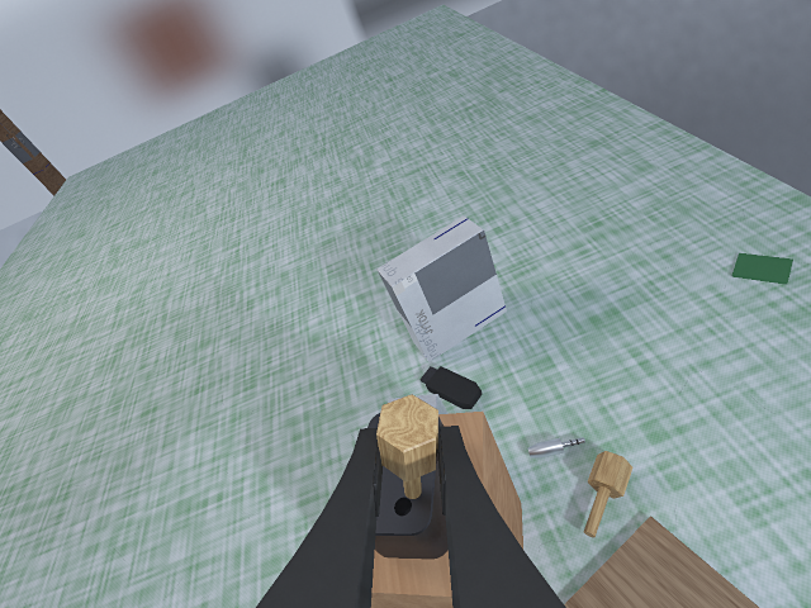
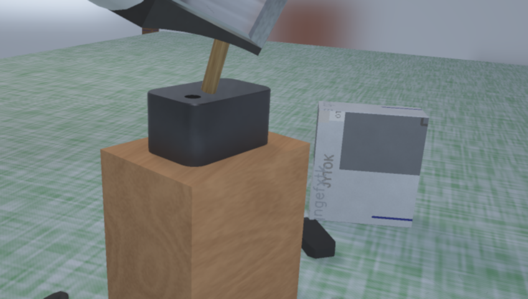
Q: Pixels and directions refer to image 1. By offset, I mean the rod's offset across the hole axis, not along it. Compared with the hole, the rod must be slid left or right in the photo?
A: Left
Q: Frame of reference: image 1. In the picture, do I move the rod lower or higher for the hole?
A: Move it lower in the picture.
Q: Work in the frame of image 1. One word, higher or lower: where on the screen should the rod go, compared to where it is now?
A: lower
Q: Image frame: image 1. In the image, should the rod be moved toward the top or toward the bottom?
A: Bottom
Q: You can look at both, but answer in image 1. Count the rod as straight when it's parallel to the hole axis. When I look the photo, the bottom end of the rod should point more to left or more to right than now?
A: right
